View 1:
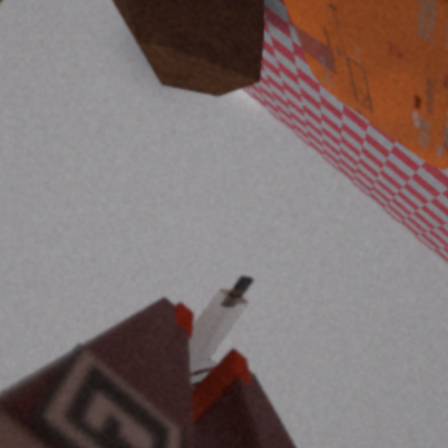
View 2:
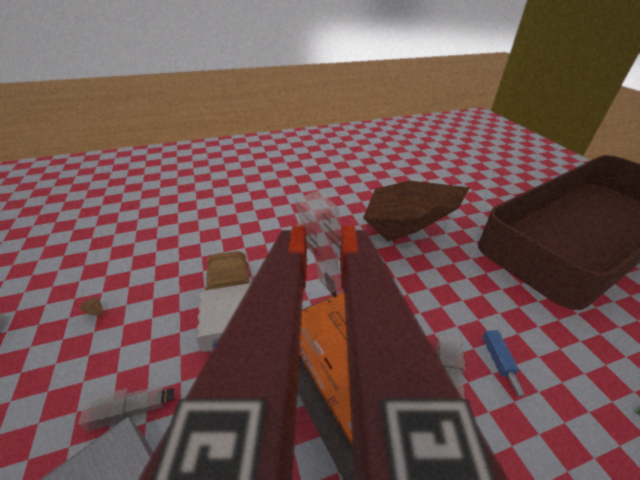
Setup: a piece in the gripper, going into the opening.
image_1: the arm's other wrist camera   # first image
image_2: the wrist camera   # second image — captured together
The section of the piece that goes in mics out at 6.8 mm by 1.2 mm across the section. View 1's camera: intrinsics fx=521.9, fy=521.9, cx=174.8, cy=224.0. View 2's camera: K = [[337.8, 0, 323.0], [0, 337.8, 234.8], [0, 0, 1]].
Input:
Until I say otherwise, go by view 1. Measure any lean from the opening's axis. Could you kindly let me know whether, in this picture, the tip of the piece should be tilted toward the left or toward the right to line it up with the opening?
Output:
The tip should be tilted toward the right.
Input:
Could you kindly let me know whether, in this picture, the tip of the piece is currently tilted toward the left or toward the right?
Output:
The tip is tilted toward the left.
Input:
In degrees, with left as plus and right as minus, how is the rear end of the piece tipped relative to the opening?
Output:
-8.1°
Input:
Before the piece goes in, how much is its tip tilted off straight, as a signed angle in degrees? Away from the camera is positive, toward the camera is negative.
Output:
-3.5°
